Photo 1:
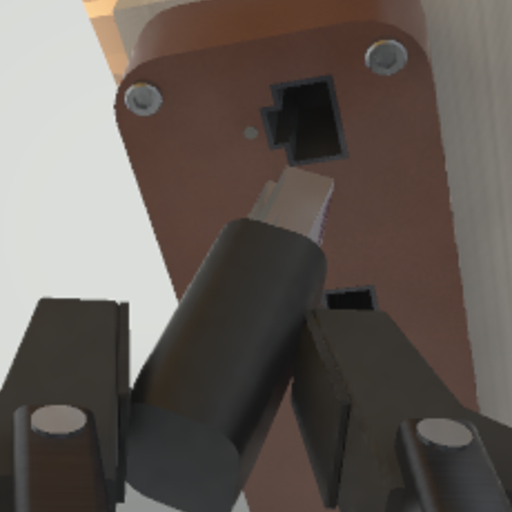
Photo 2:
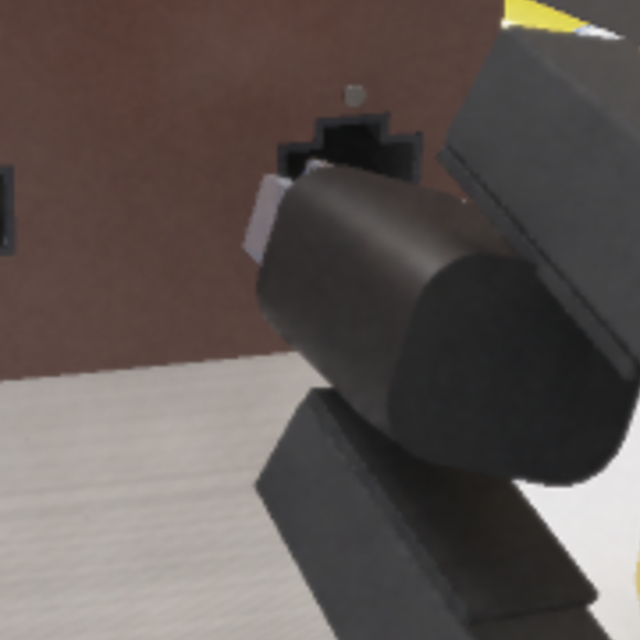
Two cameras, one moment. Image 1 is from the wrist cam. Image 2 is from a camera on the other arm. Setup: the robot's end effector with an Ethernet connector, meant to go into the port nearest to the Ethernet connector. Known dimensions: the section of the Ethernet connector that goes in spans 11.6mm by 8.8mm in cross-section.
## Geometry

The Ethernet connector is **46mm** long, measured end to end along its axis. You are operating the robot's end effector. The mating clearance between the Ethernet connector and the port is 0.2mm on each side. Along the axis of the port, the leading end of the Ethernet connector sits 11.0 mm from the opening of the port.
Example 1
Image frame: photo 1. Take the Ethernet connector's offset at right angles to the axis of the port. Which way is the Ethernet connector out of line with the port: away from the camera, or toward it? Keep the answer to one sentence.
It is out of line away from the camera.
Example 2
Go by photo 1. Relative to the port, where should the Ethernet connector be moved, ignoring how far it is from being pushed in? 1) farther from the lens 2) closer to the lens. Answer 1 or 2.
2
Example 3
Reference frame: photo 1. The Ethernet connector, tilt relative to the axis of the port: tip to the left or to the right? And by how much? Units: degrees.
Right, 14°
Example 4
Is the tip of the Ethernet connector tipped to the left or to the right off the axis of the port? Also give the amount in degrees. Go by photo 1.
Right, 14°
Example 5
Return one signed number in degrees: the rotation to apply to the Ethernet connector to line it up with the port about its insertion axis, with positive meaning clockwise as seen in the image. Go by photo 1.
-20
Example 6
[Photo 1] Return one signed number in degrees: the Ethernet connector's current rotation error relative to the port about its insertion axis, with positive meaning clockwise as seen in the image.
20
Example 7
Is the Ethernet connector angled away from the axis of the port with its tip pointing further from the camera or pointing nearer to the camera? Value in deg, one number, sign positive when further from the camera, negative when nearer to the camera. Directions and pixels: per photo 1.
-4
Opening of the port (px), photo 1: (309, 122)
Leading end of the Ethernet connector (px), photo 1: (305, 204)
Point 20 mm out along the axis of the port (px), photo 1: (303, 203)
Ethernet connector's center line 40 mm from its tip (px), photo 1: (197, 421)
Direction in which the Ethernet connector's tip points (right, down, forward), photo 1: [0.39, -0.61, 0.69]
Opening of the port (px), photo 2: (349, 181)
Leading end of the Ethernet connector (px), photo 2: (316, 227)
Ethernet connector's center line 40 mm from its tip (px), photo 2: (489, 348)
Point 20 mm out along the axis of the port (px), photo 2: (420, 283)
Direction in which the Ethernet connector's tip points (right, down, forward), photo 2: [-0.20, -0.09, 0.97]
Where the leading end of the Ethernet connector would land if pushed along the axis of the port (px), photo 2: (282, 173)
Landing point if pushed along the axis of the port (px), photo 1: (308, 160)
